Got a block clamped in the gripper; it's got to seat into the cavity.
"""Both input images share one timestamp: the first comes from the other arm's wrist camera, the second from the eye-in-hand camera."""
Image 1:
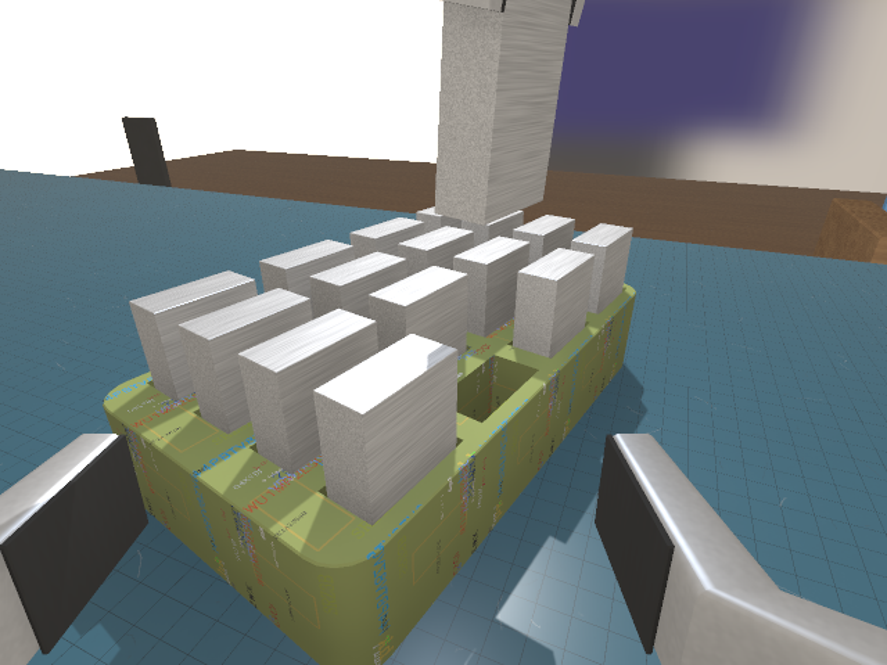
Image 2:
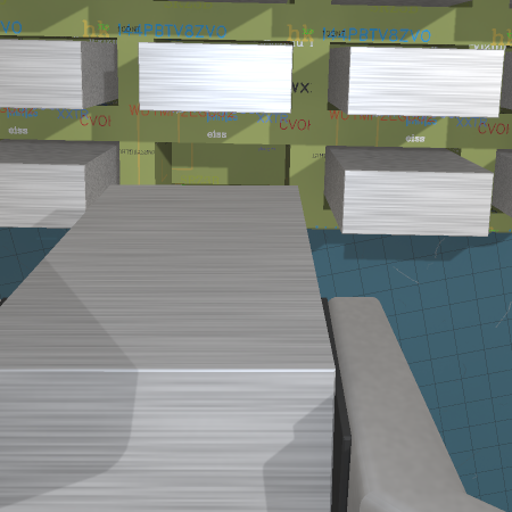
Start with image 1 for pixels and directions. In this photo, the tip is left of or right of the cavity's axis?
left
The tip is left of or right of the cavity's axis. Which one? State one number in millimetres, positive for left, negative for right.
+1.5
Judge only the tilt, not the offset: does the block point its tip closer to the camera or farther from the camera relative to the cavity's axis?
farther
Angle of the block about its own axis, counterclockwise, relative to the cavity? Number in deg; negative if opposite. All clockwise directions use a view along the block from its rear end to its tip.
+1
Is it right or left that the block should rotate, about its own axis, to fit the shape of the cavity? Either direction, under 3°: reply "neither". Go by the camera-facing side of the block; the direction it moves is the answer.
neither
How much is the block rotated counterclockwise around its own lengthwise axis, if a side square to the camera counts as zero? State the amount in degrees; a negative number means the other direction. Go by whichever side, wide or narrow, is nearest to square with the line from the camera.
-29
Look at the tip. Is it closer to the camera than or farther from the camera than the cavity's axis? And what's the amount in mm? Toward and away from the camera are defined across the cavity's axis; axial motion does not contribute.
farther, 1.2 mm
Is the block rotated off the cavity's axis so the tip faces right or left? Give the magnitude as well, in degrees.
left, 3°
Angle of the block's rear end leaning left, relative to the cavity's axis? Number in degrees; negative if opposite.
-3
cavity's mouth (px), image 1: (488, 385)
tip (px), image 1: (492, 206)
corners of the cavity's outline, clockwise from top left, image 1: (432, 402), (494, 354), (539, 369), (482, 423)
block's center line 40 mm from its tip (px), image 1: (509, 32)
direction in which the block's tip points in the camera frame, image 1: [-0.05, 0.87, 0.48]
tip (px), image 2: (204, 224)
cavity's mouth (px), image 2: (222, 175)
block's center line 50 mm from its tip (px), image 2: (159, 387)
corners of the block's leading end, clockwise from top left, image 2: (110, 184), (297, 184), (296, 262), (114, 262)
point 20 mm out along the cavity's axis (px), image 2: (216, 192)
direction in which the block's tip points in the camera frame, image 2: [0.00, -0.24, 0.97]
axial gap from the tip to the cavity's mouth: 55.2 mm
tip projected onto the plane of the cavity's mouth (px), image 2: (223, 168)
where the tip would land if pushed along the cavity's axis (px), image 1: (484, 382)
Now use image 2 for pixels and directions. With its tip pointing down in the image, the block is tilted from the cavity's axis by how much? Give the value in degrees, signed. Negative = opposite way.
-3
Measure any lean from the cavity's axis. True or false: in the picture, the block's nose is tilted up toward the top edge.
True
